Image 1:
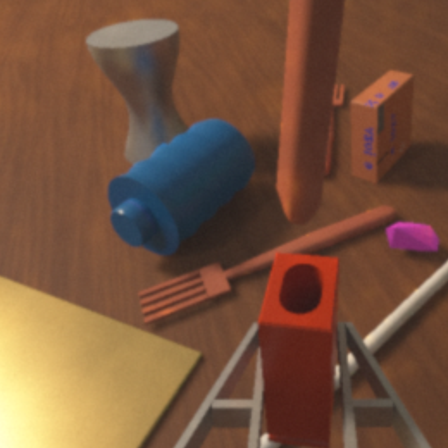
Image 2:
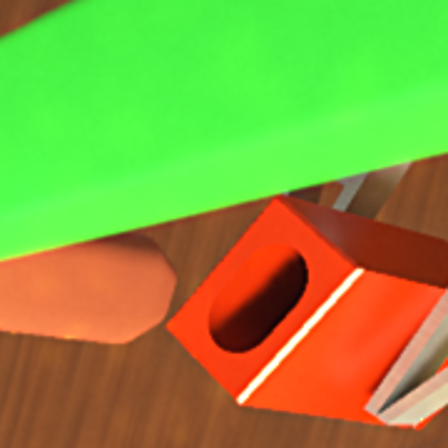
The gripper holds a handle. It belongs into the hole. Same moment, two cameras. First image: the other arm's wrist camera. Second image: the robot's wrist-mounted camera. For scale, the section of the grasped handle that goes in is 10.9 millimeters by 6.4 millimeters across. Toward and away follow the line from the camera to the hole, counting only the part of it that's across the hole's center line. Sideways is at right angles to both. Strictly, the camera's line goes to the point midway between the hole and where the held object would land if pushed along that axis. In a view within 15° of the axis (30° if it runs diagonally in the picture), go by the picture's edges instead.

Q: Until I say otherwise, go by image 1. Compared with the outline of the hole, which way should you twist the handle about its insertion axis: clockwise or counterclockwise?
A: Twist it clockwise.
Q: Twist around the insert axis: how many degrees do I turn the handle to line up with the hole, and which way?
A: 26.3°, clockwise
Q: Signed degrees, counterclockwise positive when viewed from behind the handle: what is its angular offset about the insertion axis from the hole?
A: +26.3
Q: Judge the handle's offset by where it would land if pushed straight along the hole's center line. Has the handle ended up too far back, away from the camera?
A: Yes
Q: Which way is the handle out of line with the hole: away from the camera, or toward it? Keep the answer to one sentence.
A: It is out of line away from the camera.
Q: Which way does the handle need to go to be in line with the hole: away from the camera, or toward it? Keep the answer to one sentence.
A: It needs to go toward the camera.
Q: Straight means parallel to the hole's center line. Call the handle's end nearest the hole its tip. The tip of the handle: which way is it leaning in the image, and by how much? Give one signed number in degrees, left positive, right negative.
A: 5.5°
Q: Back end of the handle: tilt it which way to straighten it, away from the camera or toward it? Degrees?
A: Toward the camera, 4.3°
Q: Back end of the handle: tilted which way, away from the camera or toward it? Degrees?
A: Away from the camera, 4.3°
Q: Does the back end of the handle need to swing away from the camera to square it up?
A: No
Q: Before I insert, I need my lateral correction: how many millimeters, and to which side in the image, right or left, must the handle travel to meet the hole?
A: 0.7 mm, right
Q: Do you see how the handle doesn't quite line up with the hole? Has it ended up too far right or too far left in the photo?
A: It's ended up too far left.
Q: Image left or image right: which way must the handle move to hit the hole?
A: Image right
